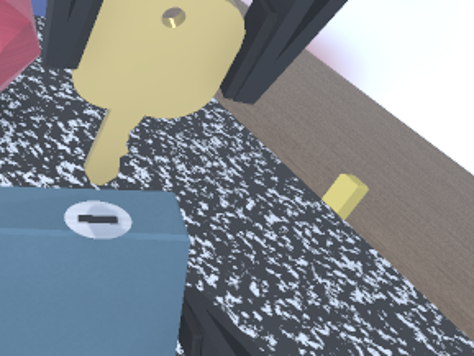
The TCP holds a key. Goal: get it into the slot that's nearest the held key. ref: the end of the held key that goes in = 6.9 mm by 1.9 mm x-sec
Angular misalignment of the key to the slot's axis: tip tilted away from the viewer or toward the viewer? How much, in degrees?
11° away
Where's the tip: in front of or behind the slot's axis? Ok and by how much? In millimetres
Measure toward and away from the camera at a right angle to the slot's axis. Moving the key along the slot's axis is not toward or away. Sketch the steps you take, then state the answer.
Tip at [96, 181], slot at [97, 219]
Gap along the axis ≈ 4.0 mm
Pushed straight in, it lands at [95, 198]
Its miss has a component of 20.4 px away from the viewer
Scale that way ≈ 2.77 px/mm
Offset = 20.4 / 2.77 = 7.4 mm
Answer: 7.4 mm behind
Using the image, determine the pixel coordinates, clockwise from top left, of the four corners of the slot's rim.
[77, 214], [117, 216], [118, 224], [78, 222]
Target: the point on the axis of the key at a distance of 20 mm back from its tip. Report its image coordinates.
[130, 106]
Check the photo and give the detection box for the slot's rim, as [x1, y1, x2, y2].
[77, 214, 118, 224]
